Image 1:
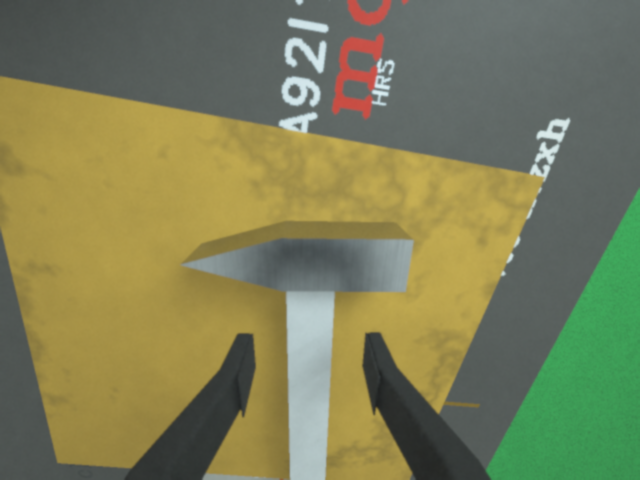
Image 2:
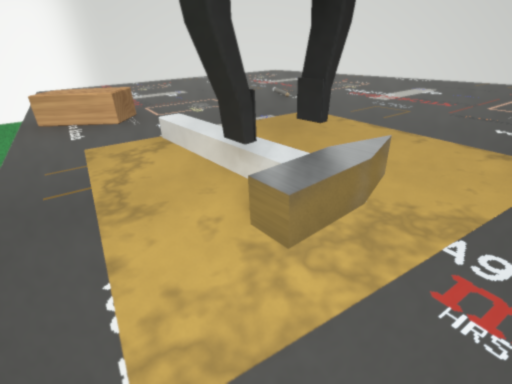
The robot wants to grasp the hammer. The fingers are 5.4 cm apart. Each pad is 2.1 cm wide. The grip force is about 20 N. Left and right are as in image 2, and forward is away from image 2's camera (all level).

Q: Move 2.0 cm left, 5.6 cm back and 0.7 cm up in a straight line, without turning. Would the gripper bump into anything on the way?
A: No
